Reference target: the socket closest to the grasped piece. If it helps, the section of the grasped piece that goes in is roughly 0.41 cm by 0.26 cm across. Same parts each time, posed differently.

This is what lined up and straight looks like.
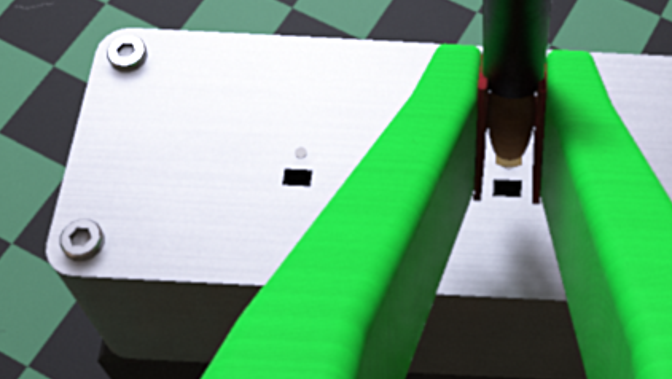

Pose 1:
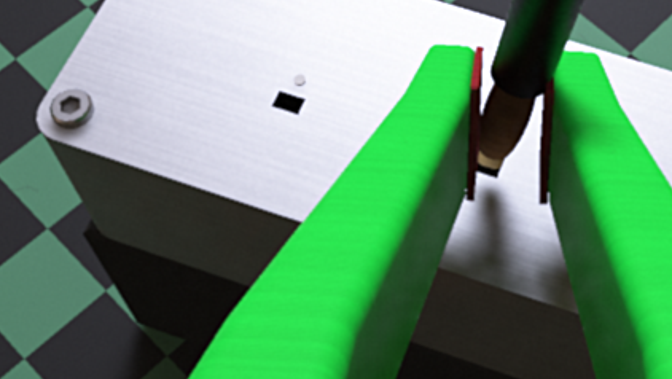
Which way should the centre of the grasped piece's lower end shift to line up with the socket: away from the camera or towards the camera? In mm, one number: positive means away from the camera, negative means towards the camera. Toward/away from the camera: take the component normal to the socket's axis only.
1.1
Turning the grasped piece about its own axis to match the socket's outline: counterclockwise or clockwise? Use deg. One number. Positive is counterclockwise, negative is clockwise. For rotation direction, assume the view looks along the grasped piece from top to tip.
-4
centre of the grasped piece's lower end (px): (488, 163)

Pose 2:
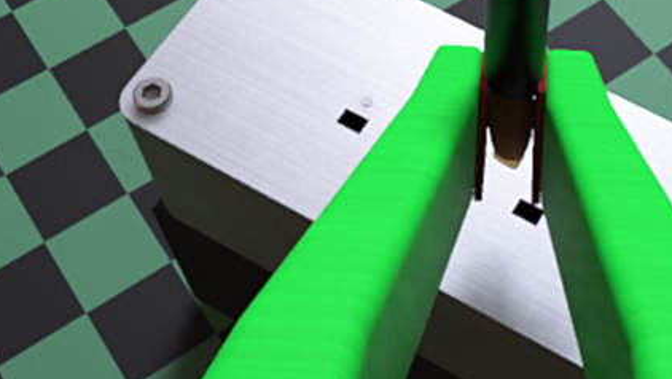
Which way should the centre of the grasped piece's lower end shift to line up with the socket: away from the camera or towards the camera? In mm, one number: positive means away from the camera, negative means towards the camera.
-2.2
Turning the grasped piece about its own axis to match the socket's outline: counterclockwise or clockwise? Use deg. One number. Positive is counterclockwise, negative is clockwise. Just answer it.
1
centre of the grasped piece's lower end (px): (508, 163)

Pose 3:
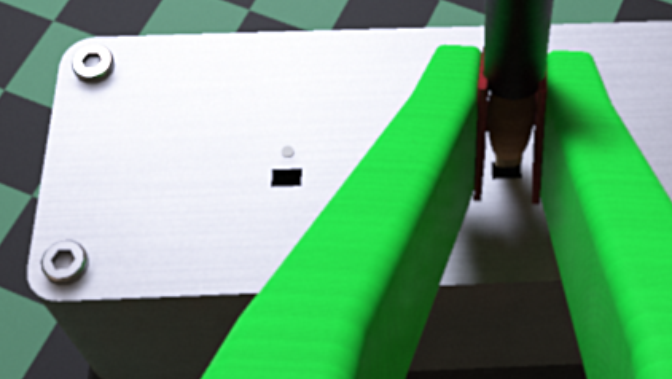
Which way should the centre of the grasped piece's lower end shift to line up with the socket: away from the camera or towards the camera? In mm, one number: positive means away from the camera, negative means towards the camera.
-1.1
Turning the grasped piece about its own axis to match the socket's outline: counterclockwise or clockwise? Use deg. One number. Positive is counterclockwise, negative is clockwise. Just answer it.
-3
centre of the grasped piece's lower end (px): (507, 162)

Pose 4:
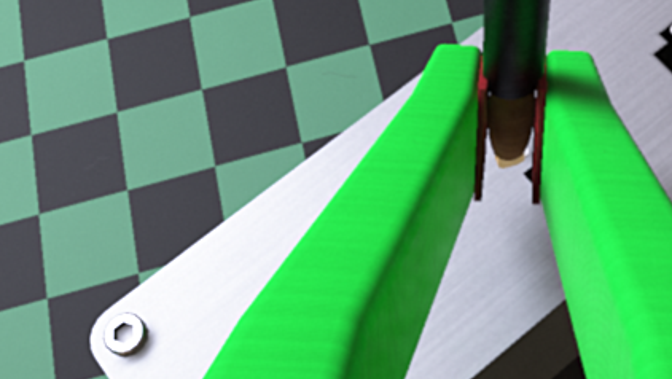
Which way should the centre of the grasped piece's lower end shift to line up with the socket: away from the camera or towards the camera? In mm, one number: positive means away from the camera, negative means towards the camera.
0.6
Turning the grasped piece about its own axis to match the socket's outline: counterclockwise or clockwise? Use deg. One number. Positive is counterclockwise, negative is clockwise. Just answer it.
22
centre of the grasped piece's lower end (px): (508, 163)

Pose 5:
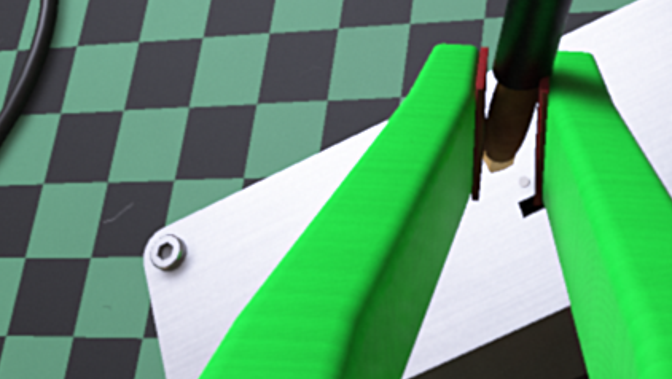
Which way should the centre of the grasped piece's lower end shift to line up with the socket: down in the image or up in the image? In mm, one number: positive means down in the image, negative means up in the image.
-0.2
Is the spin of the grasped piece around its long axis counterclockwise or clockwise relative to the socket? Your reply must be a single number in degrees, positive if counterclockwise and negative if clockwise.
3
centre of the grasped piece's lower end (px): (496, 168)
